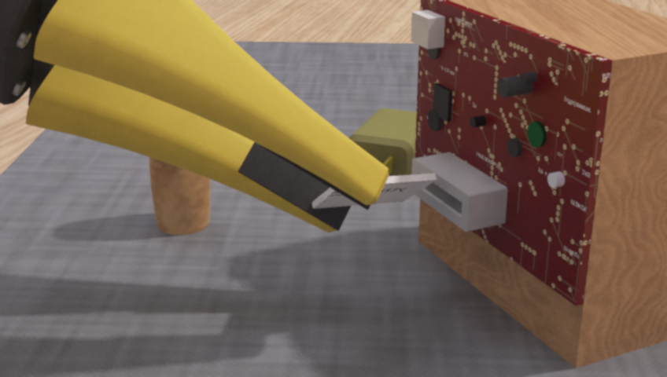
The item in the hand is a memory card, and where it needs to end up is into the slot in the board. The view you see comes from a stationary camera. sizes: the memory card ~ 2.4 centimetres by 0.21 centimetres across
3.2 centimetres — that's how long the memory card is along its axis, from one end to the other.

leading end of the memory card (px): (419, 187)
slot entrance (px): (438, 193)
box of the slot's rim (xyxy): [417, 173, 460, 215]
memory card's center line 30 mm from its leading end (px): (331, 194)
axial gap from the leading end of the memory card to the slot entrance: 0.0048 m
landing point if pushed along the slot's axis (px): (432, 185)
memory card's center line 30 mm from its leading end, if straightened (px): (333, 204)
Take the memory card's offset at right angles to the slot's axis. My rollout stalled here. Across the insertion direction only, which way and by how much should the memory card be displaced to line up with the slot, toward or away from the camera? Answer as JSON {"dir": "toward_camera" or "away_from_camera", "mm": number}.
{"dir": "toward_camera", "mm": 2.7}
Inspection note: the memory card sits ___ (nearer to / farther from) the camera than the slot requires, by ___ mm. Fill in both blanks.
Farther from, 2.7 mm
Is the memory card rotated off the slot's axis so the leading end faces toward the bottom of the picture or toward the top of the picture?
down
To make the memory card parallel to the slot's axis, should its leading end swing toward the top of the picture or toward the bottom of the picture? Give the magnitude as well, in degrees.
up, 6 degrees
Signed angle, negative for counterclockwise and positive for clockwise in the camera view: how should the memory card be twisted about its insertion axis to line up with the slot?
38°
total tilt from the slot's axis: 6 degrees
